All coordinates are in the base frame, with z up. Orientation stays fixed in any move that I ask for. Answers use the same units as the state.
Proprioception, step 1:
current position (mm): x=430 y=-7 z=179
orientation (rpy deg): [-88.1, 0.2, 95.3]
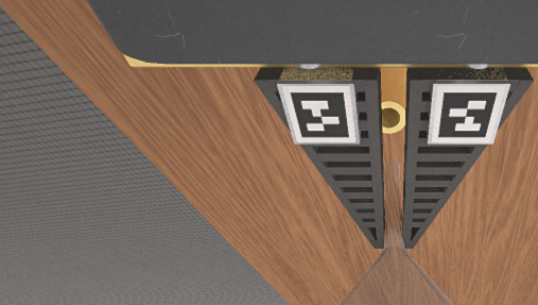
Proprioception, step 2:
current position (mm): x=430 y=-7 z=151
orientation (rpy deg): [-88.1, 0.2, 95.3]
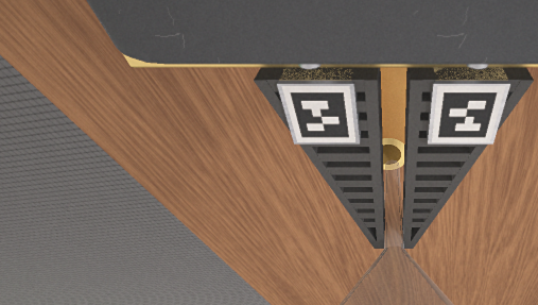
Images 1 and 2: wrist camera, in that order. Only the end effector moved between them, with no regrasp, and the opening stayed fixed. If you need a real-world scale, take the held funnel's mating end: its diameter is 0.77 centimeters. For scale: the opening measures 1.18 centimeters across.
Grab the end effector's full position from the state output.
x=430 y=-7 z=151

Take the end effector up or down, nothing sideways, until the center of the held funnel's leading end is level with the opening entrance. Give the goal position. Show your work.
Now at x=430 y=-7 z=151
Move by x=0 y=0 z=-6
x: 430 + 0 = 430
y: -7 + 0 = -7
z: 151 - 6 = 145
Answer: x=430 y=-7 z=145

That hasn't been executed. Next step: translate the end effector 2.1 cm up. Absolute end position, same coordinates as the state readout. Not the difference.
x=430 y=-7 z=172

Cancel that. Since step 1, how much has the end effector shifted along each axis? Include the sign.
x=0 y=0 z=-28
